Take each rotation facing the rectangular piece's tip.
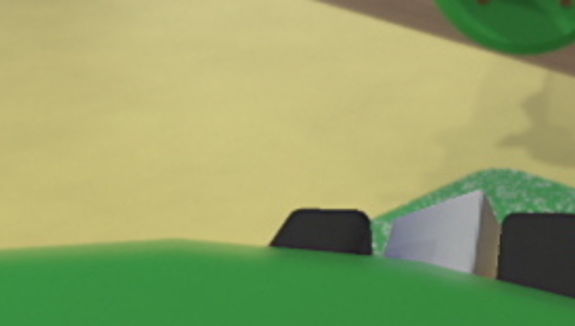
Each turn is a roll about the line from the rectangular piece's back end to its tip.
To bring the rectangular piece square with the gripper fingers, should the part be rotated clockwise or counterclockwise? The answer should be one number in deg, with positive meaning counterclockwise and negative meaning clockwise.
22
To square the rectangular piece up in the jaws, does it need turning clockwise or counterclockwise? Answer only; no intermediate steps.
counterclockwise
